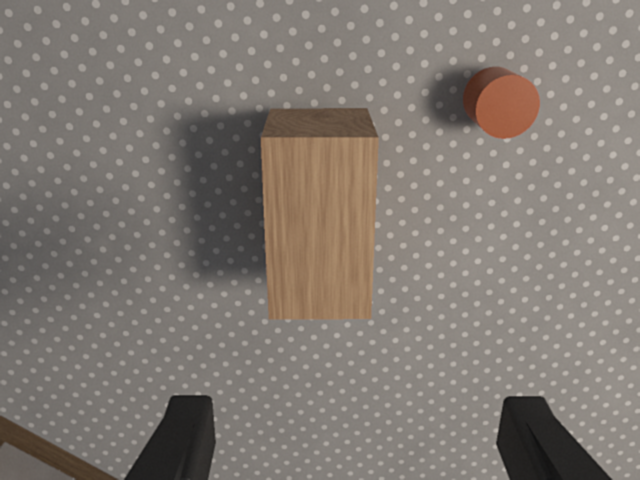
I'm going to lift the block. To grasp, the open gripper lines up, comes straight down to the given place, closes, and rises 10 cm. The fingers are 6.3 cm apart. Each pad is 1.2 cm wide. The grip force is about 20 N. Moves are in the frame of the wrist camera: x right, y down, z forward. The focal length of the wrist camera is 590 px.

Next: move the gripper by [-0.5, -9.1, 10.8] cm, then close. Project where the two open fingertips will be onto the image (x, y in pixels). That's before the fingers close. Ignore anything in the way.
[249, 112] and [405, 113]

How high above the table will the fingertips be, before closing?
1.5 cm

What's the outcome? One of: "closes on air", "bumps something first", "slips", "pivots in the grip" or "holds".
holds
